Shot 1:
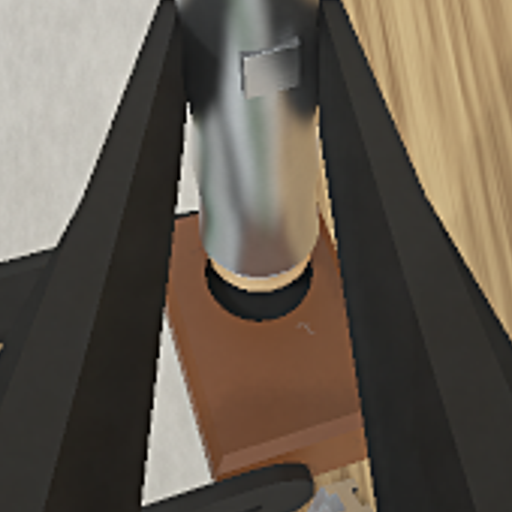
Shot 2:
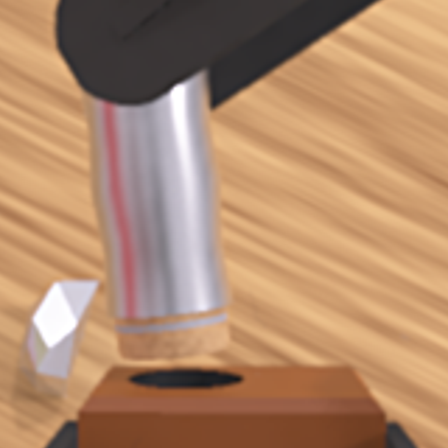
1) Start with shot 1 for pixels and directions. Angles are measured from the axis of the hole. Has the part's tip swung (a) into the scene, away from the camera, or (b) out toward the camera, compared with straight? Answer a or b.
b
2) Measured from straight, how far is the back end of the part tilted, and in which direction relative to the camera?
6°, away from the camera
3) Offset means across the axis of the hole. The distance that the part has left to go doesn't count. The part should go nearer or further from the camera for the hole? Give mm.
Nearer, 1.8 mm.
